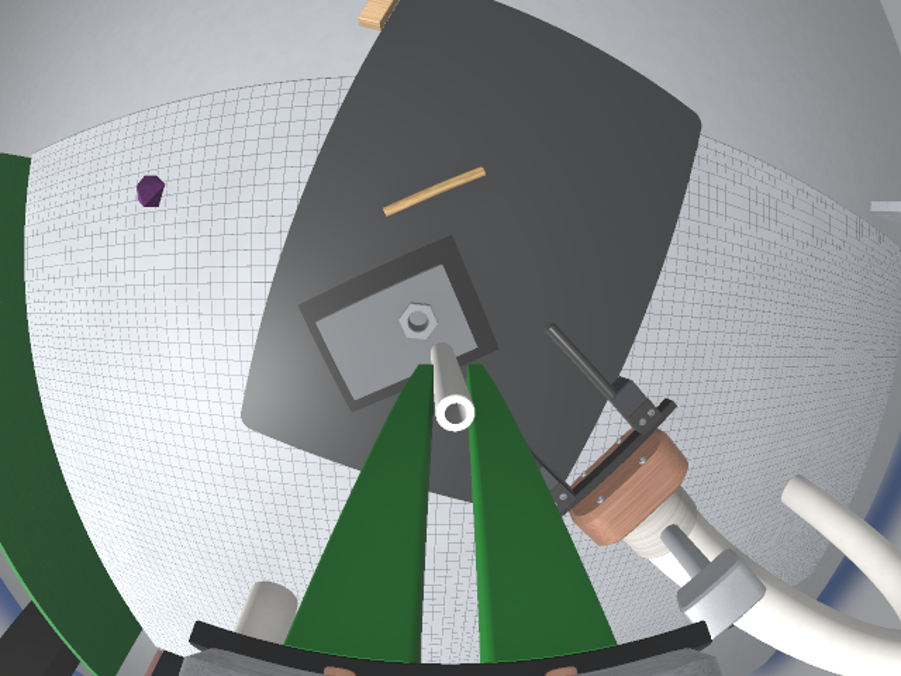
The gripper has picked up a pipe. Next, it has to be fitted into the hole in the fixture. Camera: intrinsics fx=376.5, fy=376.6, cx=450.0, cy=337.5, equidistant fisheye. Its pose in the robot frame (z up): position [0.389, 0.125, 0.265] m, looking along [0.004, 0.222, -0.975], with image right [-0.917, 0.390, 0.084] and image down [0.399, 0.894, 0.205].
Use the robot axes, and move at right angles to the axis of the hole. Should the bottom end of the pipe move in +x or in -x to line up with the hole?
+x
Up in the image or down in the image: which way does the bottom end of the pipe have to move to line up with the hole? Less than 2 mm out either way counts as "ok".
Up
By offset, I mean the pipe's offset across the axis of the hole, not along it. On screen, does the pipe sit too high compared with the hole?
No
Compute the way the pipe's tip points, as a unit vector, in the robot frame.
[0.00, 0.04, -1.00]
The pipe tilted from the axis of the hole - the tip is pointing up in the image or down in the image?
Down
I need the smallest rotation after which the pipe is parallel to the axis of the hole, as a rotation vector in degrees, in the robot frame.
[-2, 0, 0]
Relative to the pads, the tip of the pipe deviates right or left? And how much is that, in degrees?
Left, 4°
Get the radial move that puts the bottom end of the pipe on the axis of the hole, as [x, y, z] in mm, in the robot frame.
[6.9, -13.9, 0.0]
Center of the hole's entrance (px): (418, 321)
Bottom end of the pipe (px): (442, 353)
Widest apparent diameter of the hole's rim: 20 px
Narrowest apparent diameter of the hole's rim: 20 px
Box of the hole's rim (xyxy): [408, 311, 428, 331]
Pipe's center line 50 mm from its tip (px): (448, 381)
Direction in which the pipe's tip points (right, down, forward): [-0.07, -0.17, 0.98]
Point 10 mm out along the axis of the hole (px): (418, 324)
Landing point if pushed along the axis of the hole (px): (438, 338)
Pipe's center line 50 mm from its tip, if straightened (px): (450, 385)
